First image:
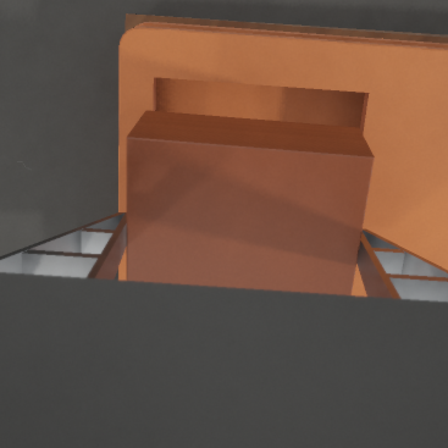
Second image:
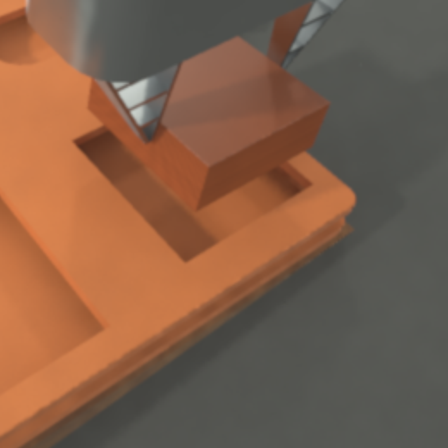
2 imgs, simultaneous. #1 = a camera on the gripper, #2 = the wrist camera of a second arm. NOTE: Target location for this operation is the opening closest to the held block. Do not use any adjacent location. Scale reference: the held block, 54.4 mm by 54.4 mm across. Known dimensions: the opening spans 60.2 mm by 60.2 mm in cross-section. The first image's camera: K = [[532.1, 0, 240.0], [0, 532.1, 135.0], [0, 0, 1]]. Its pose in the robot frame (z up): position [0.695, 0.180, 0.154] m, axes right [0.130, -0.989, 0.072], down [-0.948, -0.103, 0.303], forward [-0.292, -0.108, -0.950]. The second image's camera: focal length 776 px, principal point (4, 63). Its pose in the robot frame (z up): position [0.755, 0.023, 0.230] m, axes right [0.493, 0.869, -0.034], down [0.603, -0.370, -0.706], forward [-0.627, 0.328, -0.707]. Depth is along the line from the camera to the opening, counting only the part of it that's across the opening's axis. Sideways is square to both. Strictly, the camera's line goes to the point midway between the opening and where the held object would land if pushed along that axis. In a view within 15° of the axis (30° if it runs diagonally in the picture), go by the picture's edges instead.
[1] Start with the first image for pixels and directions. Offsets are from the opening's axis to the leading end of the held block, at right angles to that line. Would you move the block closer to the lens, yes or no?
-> Yes
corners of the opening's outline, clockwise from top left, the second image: (71, 140), (193, 81), (313, 184), (185, 263)
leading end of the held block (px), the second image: (197, 128)
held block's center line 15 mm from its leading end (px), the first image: (242, 242)
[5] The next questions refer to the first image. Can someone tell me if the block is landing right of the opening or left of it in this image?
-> It's landing left of it.
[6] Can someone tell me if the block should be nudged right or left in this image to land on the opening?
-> It should be nudged right.
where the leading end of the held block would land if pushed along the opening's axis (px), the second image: (189, 154)
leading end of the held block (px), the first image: (244, 213)
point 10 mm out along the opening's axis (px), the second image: (195, 143)
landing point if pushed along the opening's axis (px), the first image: (244, 193)
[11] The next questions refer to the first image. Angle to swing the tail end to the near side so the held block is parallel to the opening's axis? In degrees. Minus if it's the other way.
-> 2
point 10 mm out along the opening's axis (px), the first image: (253, 198)
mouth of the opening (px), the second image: (190, 162)
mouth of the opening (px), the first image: (253, 184)
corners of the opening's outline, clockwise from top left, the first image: (153, 77), (369, 92), (341, 280), (149, 267)
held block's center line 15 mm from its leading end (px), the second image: (206, 95)
